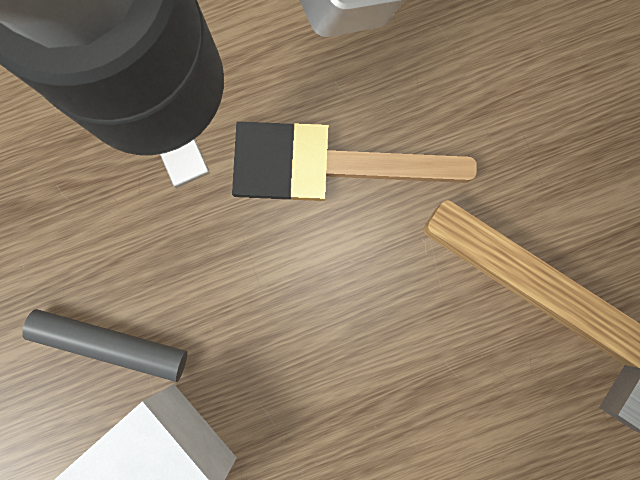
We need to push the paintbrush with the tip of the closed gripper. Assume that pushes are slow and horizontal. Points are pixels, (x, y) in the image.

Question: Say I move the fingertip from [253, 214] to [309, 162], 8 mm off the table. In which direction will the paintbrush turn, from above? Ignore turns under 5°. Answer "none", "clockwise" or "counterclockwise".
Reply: clockwise
